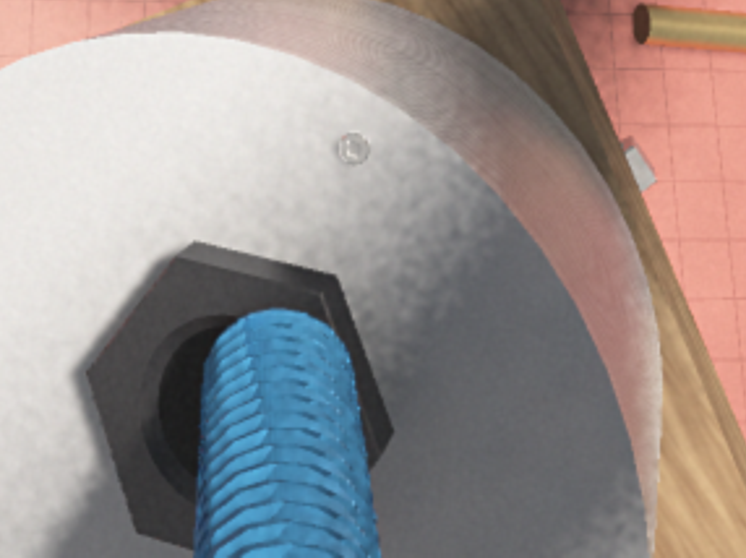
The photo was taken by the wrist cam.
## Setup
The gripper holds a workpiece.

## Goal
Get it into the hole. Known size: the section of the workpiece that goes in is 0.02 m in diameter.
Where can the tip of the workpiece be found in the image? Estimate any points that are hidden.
(278, 381)

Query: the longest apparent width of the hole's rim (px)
172

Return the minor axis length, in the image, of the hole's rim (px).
147

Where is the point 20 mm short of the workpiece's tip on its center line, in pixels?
(282, 467)

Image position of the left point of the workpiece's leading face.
(208, 384)

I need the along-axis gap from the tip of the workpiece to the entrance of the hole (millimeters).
3.0

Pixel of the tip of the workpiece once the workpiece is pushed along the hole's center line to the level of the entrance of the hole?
(284, 374)

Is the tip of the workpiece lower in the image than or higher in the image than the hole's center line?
higher

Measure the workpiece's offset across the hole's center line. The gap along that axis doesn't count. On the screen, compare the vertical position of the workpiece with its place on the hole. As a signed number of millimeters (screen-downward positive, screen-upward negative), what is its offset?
-5.7 mm

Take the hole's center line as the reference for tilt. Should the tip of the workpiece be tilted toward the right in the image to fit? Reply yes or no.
yes

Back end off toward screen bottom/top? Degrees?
Toward screen bottom, 9°

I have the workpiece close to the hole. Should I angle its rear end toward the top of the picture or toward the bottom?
Top

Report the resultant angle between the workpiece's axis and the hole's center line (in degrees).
18
